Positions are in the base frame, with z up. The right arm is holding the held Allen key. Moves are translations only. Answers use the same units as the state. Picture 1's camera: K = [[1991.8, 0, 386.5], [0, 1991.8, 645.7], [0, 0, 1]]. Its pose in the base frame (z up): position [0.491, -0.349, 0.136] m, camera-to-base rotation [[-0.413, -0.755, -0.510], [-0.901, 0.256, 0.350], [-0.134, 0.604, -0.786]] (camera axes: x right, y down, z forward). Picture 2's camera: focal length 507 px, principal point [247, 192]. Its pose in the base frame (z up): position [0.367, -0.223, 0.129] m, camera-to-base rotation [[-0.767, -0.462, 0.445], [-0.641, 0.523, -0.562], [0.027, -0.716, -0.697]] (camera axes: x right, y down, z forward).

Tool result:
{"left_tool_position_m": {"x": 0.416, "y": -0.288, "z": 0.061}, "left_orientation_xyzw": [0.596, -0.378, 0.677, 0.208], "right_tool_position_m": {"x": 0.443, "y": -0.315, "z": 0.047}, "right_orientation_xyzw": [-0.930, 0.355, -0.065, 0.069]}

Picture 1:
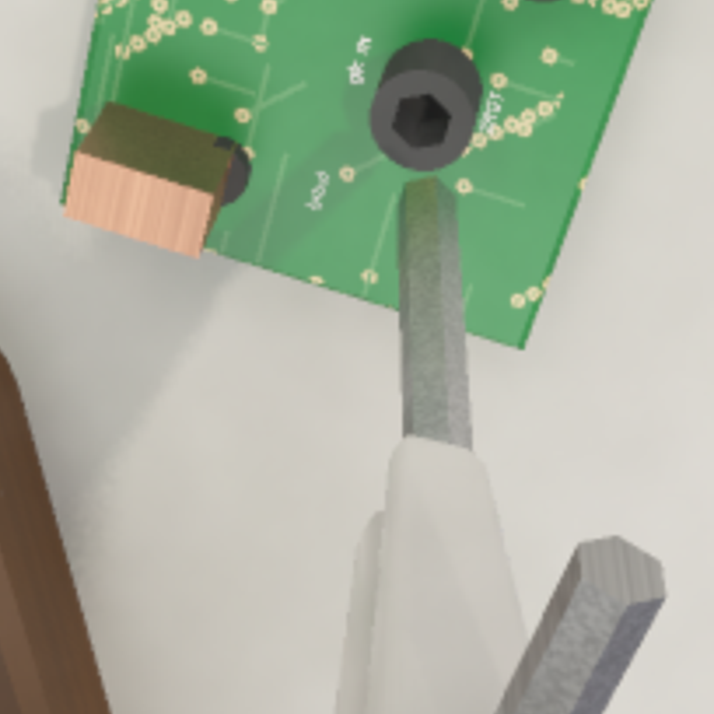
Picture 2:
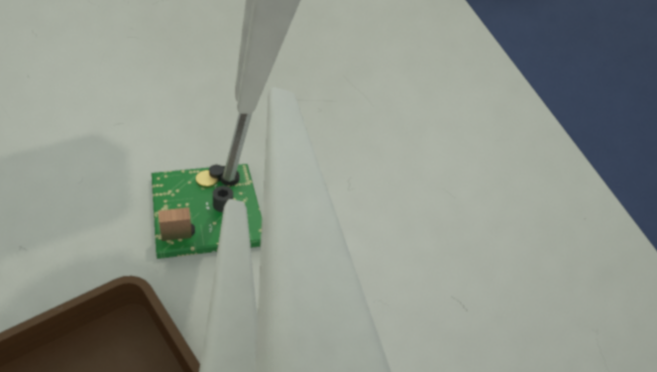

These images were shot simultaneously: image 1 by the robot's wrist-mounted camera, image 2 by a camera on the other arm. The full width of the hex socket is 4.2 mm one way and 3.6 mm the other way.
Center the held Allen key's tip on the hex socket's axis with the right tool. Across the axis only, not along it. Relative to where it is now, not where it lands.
{"x": 0.002, "y": 0.000, "z": 0.000}
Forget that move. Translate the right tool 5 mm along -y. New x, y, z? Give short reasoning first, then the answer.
Now at {"x": 0.443, "y": -0.315, "z": 0.047}
Move by {"x": 0.000, "y": -0.005, "z": 0.000}
x: 0.443 + 0.000 = 0.443
y: -0.315 - 0.005 = -0.320
z: 0.047 + 0.000 = 0.047
Answer: {"x": 0.443, "y": -0.320, "z": 0.047}
